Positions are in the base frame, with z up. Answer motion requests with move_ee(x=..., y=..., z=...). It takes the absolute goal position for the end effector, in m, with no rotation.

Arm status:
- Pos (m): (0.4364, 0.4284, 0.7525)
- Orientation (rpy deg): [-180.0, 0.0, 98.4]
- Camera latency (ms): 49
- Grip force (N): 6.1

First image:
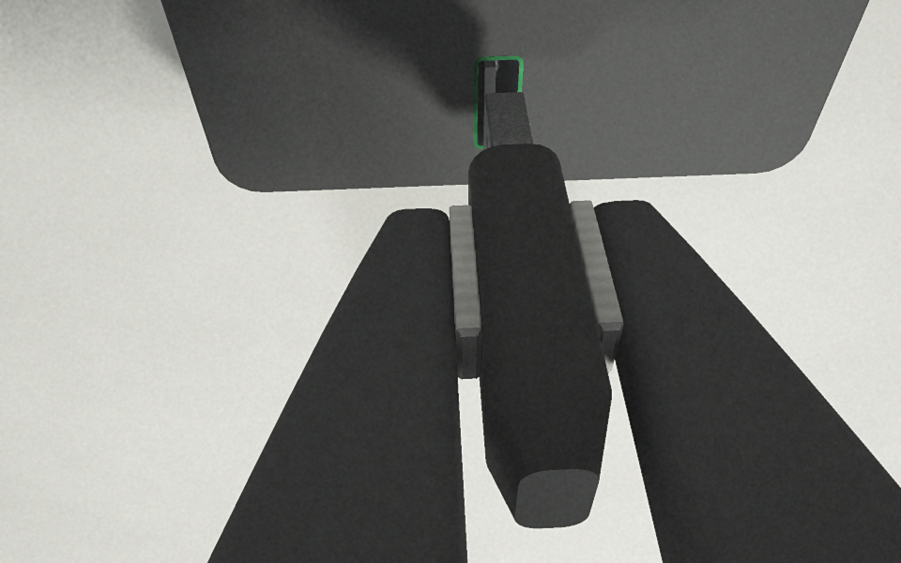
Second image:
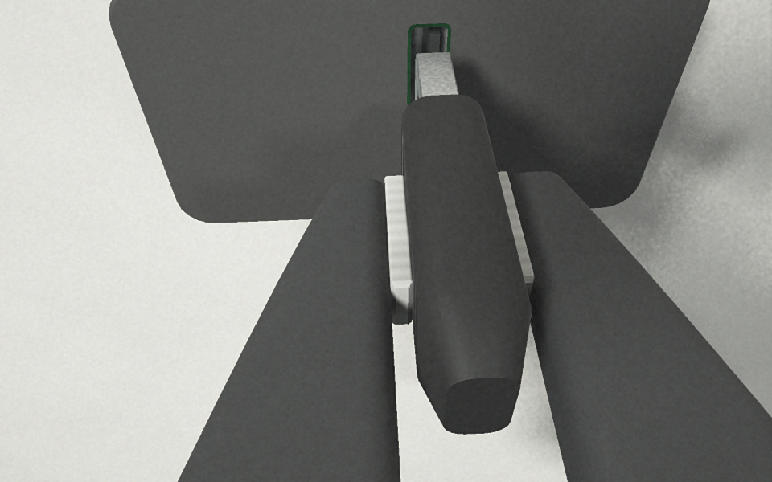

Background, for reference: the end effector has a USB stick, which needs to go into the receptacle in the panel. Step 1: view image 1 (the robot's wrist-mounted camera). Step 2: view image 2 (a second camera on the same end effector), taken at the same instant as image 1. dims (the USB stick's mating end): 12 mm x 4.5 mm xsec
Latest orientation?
[-180.0, 0.0, 98.4]
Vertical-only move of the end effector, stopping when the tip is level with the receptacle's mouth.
move_ee(x=0.4364, y=0.4284, z=0.7463)
